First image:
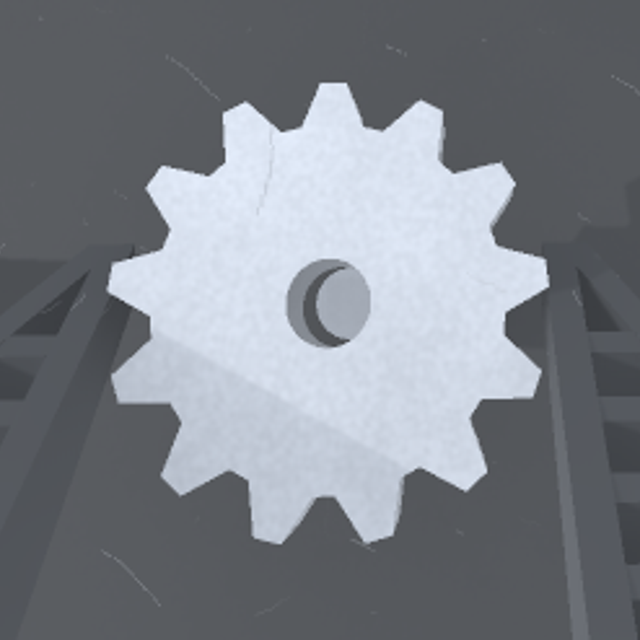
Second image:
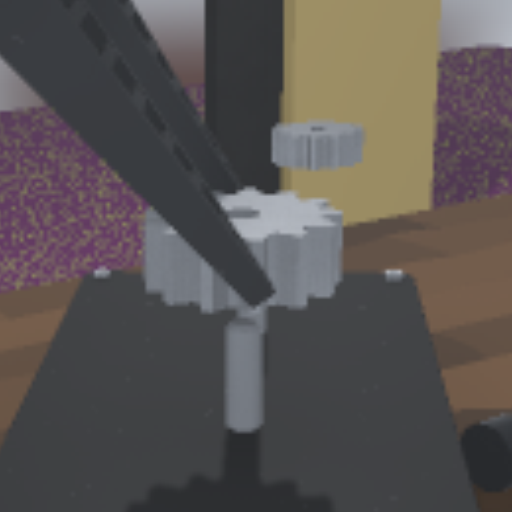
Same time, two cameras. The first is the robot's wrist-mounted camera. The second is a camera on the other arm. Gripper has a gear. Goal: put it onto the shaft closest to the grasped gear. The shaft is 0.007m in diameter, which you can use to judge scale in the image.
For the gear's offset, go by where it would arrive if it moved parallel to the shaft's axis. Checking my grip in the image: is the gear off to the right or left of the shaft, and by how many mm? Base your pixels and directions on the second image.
Left, 0.6 mm
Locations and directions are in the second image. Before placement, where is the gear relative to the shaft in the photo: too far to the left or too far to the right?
It's too far to the left.
